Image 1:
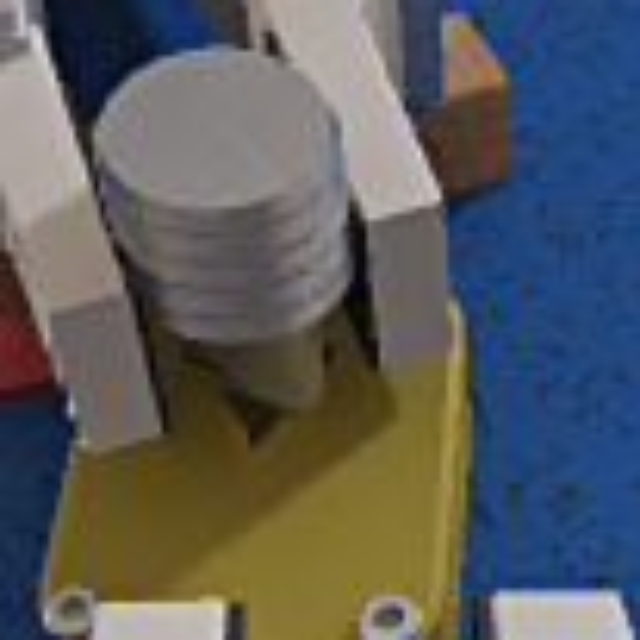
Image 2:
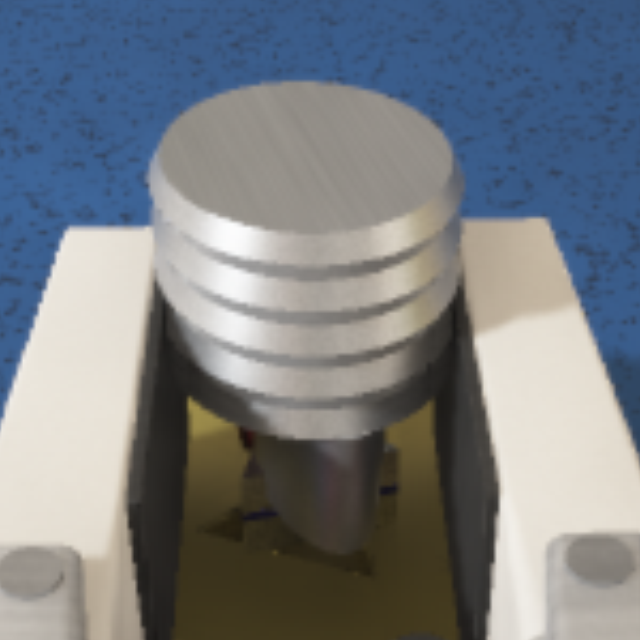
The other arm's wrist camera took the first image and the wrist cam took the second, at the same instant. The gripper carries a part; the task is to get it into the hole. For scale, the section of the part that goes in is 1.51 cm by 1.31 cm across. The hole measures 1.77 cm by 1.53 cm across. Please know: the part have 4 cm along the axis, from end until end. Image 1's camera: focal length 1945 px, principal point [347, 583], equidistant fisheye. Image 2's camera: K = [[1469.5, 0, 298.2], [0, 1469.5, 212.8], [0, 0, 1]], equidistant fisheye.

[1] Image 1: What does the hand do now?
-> Turn the part 38 degrees clockwise, as seen from its top. Then slide it straight in.
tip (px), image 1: [260, 375]
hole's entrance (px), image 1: [263, 379]
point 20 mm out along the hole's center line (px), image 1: [243, 259]
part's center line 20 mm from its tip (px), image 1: [237, 256]
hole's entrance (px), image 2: [305, 517]
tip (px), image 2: [308, 511]
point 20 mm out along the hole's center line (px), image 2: [301, 353]
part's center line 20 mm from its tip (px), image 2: [307, 345]
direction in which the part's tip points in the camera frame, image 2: [0.01, 0.86, 0.50]
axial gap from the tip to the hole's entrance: 1 mm
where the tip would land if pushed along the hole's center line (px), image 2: [309, 518]
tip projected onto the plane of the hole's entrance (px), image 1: [260, 379]
